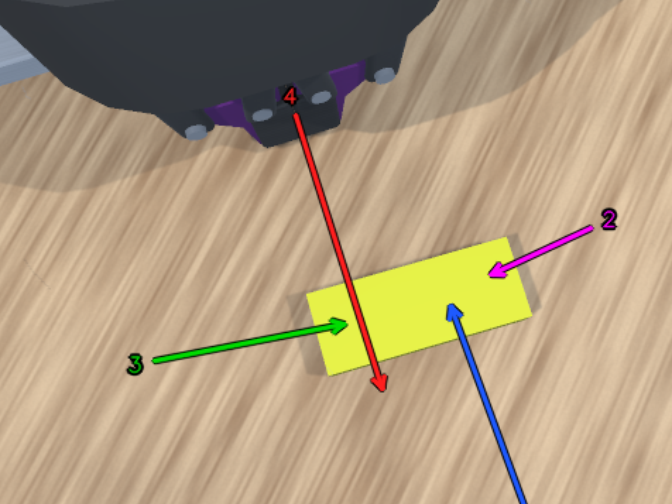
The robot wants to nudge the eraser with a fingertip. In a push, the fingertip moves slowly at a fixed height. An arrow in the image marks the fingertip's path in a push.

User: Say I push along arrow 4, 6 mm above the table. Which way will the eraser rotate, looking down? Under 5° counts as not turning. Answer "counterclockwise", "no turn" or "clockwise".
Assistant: counterclockwise

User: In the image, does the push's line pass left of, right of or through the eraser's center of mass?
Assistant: Left of it

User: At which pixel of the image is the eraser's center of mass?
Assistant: (418, 307)

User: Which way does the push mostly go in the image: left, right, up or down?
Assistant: down

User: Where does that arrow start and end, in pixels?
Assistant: From (295, 115) to (382, 388)
